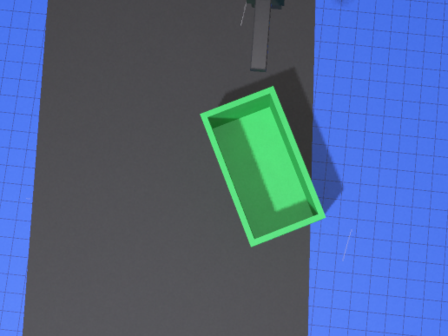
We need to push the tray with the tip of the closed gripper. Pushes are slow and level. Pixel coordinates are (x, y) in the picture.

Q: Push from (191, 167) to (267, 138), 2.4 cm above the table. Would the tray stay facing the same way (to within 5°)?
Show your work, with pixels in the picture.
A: In the picture, it goes mostly right.
The center of mass is at (262, 169).
The push's line passes above the center of mass.
Pushing right, above the center of mass, turns it clockwise.
Answer: No.
